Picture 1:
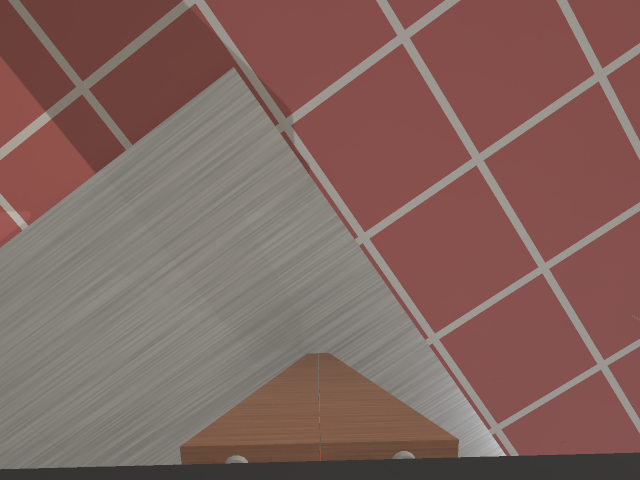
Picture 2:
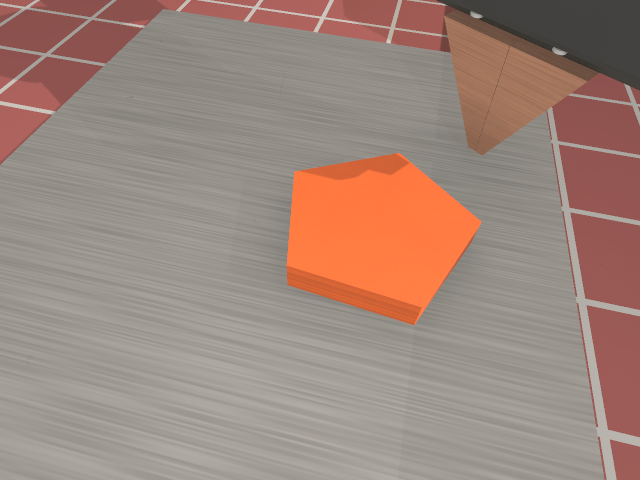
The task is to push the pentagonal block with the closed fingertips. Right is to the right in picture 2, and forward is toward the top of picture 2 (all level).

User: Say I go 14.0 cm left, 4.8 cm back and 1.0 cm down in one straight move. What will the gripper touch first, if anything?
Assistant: The pentagonal block
